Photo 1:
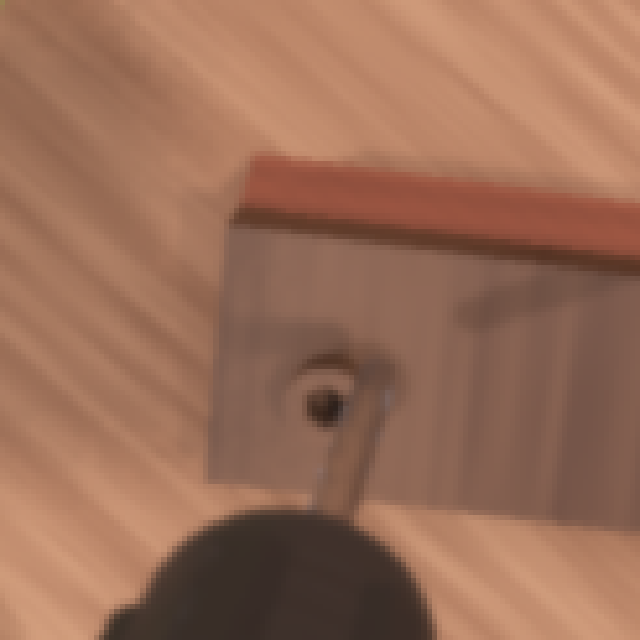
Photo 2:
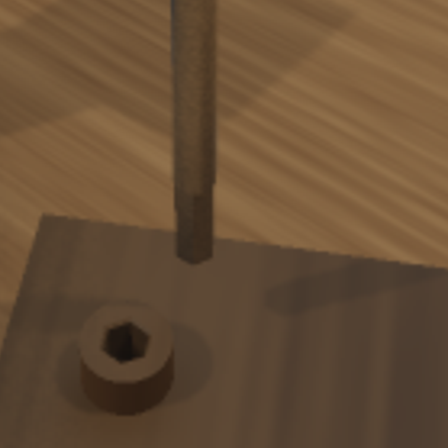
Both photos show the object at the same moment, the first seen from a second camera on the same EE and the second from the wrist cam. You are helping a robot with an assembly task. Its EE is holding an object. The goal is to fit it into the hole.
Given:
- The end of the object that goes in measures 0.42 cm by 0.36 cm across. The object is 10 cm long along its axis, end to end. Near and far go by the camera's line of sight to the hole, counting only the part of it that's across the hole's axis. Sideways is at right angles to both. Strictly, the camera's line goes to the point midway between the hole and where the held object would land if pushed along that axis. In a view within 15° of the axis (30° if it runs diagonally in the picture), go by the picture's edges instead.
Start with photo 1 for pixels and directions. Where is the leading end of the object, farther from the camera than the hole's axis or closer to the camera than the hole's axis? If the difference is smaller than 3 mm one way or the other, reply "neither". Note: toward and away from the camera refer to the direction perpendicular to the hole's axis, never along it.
closer

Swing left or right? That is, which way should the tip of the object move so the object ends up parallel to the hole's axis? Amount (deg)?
0°
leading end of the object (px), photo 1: (378, 374)
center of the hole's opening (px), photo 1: (325, 408)
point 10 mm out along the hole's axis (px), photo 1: (312, 441)
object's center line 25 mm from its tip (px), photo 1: (348, 463)
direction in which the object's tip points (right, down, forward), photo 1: [-0.03, -0.27, 0.96]
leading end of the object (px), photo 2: (194, 249)
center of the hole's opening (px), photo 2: (126, 340)
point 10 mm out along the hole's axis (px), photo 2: (124, 269)
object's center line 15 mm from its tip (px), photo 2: (194, 139)
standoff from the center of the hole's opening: 6.0 mm
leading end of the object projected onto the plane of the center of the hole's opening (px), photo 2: (194, 291)
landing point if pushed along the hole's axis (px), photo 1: (384, 356)

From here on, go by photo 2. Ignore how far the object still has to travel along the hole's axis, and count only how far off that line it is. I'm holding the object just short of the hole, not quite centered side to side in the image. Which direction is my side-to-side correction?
Leftward.

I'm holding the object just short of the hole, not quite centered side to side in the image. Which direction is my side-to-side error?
Rightward.
